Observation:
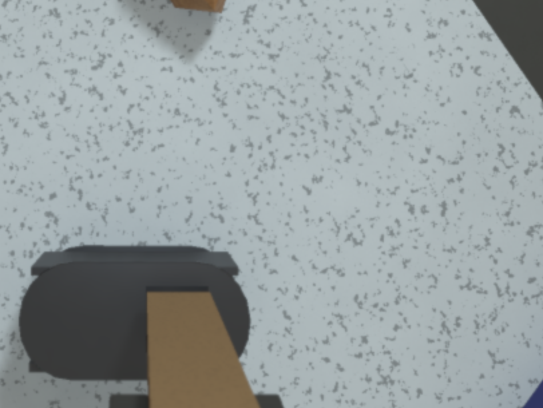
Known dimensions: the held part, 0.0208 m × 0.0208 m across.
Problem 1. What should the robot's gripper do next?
It's lined up and straight, so push it straight in.
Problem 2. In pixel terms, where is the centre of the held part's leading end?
(178, 325)
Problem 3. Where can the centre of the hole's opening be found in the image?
(177, 319)
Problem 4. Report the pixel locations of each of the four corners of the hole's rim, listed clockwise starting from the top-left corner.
(146, 286), (207, 286), (208, 352), (146, 352)
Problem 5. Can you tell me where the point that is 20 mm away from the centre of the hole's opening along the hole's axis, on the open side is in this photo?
(179, 335)
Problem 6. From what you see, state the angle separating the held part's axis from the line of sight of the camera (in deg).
14
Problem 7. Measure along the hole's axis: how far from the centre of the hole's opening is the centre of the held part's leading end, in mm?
Unclear when looking along the axis: about 2 to 30 mm. A side view would settle it.
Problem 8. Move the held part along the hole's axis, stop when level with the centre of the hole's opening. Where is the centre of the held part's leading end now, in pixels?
(177, 319)
